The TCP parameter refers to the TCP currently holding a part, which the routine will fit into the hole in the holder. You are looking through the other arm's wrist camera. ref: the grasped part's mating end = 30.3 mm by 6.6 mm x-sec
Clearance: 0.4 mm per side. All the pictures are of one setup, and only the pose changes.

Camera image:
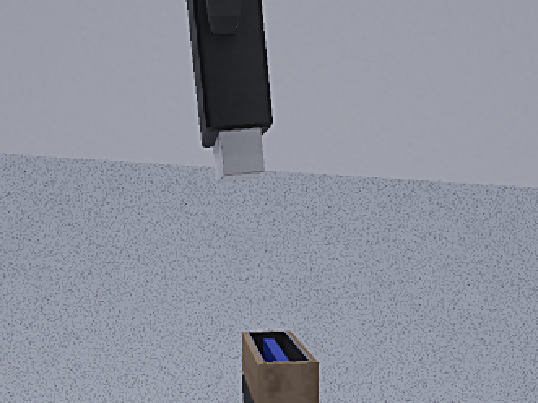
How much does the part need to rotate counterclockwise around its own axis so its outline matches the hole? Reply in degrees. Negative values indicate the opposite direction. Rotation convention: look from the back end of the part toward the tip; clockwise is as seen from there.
0.0

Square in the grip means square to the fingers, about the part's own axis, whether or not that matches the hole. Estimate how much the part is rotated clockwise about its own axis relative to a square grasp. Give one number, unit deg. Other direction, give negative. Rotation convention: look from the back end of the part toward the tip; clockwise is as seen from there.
0.0

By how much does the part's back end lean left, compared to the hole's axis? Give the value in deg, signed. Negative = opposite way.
+5.0

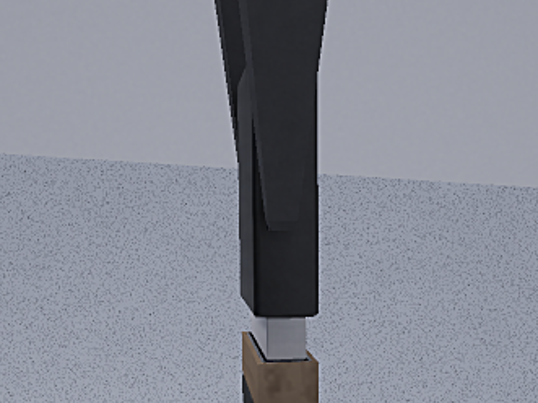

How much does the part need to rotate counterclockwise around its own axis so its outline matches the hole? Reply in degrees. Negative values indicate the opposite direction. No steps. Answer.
0.0

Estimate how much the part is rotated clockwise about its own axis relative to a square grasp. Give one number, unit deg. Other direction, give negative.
0.0

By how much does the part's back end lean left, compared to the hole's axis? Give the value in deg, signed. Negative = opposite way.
0.0

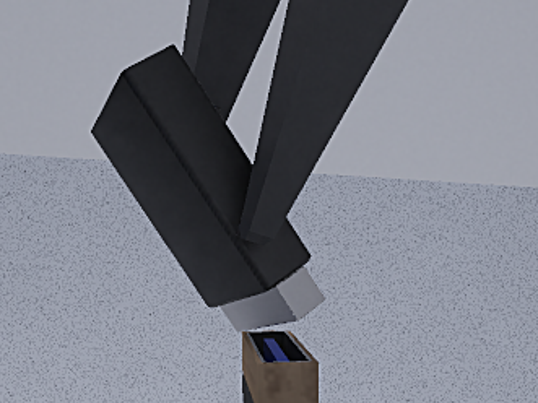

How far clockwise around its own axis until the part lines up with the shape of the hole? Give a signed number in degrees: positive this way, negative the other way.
+19.7

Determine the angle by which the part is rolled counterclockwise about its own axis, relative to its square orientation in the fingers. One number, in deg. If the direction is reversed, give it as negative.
+8.0

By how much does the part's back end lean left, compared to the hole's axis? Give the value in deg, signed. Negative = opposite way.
+32.5

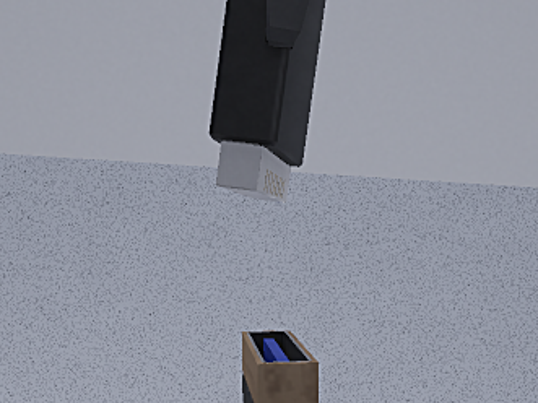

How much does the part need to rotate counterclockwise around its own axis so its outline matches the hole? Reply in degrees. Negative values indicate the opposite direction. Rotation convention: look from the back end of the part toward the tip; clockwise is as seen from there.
+16.5

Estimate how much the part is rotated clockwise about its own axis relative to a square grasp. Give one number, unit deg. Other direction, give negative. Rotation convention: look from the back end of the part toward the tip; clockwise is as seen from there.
+17.4

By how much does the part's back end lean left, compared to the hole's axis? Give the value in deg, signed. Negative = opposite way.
-8.5

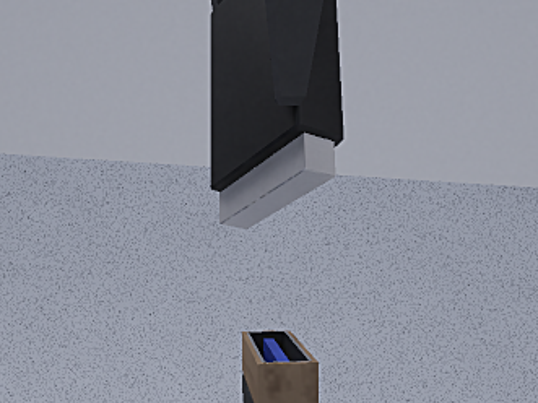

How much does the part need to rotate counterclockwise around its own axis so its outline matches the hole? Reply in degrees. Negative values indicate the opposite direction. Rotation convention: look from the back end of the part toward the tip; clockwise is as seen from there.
-26.4

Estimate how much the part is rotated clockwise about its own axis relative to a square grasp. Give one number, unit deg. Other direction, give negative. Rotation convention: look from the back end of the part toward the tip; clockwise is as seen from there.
-17.7

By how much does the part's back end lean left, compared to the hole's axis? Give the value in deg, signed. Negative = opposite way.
+0.8
